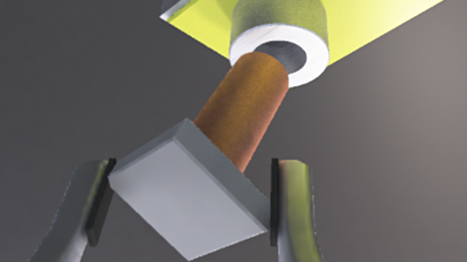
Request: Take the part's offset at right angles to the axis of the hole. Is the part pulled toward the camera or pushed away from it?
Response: pulled

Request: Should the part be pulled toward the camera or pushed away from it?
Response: pushed

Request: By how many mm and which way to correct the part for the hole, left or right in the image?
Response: 4.3 mm right

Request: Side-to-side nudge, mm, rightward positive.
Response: 4.3 mm

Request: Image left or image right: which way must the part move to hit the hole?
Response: Image right

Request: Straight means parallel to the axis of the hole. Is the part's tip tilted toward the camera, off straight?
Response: No.

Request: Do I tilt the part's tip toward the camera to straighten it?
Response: Yes.

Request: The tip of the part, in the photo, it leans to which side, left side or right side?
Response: right

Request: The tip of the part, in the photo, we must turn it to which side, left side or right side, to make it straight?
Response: left

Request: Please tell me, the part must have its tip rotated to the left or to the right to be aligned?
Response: To the left.
